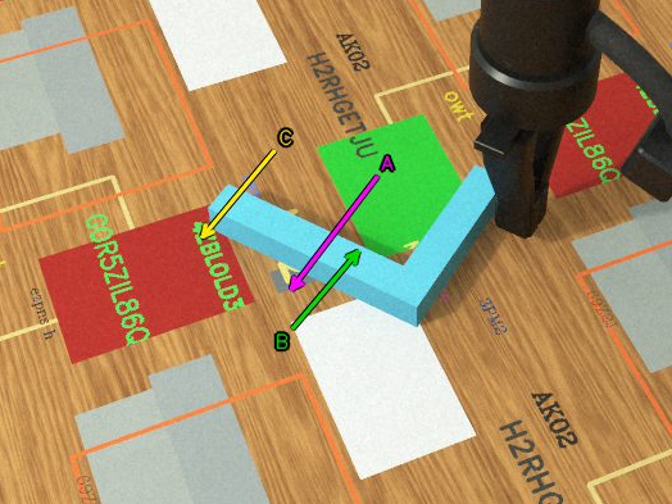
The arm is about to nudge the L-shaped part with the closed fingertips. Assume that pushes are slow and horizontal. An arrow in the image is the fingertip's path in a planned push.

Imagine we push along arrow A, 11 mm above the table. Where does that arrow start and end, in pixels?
From (376, 177) to (292, 288)

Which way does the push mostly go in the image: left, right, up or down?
down

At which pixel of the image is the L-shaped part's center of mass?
(372, 245)

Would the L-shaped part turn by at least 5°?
Yes
